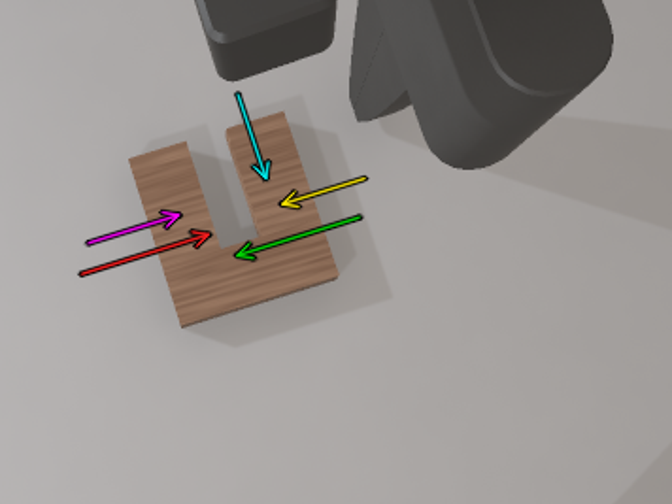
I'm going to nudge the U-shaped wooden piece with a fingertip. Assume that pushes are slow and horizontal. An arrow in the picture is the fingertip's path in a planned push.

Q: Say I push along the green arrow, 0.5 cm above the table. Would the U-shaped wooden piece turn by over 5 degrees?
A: Yes
